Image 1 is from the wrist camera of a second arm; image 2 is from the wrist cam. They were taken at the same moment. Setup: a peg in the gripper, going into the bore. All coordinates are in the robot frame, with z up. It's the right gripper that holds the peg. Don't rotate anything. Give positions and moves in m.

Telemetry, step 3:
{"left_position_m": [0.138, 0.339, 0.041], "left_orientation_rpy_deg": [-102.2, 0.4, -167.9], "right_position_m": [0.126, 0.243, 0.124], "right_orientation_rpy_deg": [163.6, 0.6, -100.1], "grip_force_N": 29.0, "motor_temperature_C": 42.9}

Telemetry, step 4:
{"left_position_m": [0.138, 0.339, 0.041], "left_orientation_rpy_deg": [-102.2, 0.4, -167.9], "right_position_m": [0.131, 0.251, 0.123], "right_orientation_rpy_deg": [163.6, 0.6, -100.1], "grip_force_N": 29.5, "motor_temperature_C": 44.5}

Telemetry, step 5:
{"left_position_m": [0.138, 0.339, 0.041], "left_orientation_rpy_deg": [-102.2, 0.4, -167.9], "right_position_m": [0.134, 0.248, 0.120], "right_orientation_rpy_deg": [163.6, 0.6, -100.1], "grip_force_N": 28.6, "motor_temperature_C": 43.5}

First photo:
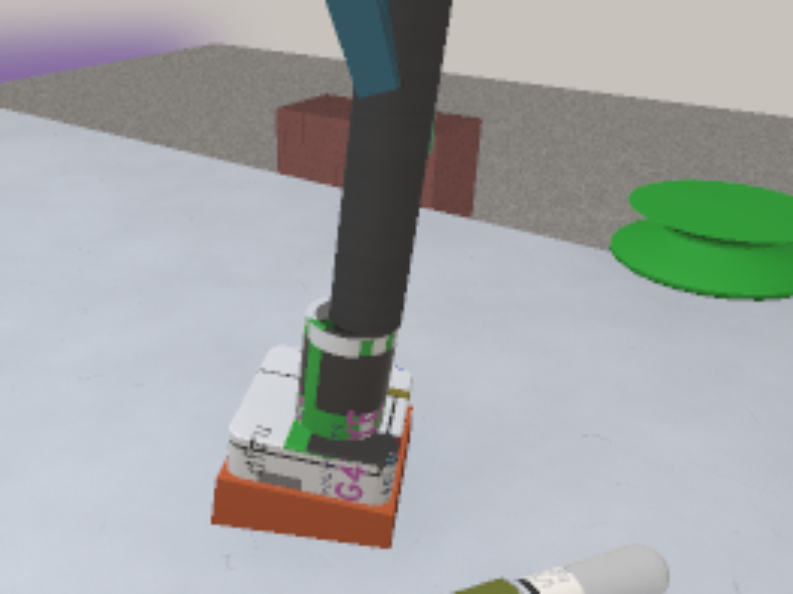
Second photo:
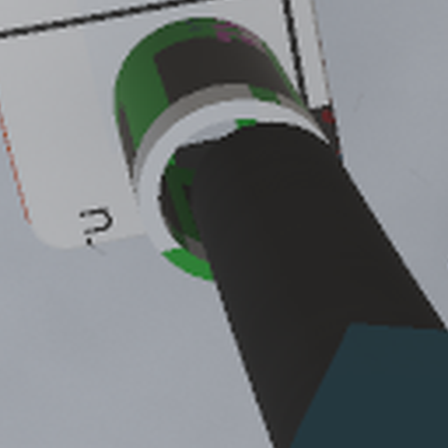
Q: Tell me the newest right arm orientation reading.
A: [163.6, 0.6, -100.1]

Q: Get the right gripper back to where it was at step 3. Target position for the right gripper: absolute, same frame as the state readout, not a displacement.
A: [0.126, 0.243, 0.124]
